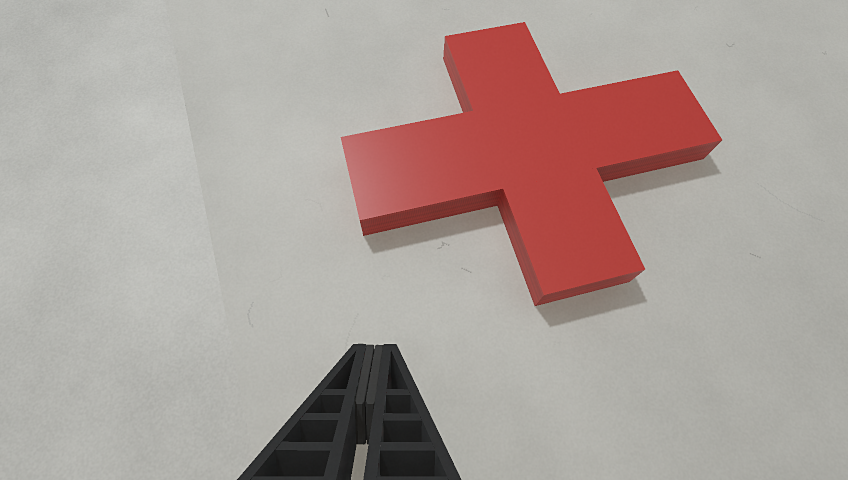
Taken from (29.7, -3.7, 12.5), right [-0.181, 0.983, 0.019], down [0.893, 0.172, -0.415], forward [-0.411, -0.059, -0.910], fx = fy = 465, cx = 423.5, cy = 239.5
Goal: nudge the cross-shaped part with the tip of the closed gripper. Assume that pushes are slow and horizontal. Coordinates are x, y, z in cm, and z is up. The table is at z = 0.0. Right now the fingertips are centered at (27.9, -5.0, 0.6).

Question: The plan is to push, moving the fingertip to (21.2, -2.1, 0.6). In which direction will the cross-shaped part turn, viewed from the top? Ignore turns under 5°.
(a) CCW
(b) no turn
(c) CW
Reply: b

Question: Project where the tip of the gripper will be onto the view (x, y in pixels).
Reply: (518, 160)

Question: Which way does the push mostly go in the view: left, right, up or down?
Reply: up
